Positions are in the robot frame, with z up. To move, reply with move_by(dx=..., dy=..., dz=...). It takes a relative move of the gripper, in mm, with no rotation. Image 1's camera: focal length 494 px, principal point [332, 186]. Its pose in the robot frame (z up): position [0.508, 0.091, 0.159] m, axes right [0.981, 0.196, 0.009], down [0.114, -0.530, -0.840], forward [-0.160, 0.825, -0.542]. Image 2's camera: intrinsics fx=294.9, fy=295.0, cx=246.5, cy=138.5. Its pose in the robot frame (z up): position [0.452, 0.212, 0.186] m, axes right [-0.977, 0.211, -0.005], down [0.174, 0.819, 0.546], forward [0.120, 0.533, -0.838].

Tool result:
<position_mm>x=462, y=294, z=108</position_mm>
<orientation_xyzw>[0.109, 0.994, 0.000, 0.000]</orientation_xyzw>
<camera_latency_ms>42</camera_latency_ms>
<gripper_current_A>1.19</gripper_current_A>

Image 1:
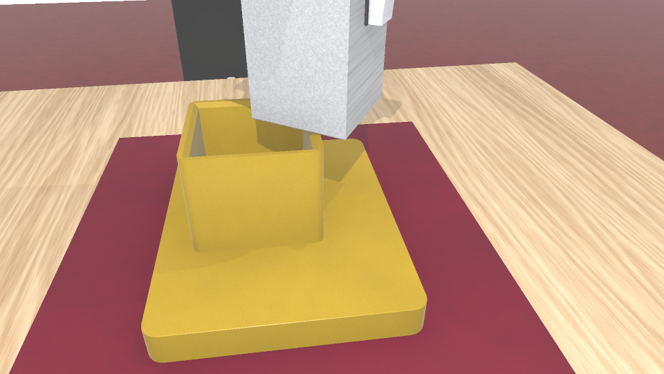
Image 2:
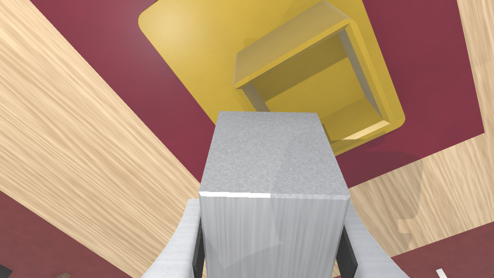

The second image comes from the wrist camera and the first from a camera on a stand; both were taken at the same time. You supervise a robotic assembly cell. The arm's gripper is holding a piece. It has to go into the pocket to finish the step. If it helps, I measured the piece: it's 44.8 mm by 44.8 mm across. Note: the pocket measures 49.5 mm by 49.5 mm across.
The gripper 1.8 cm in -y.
move_by(dx=0, dy=-18, dz=0)
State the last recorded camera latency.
42 ms
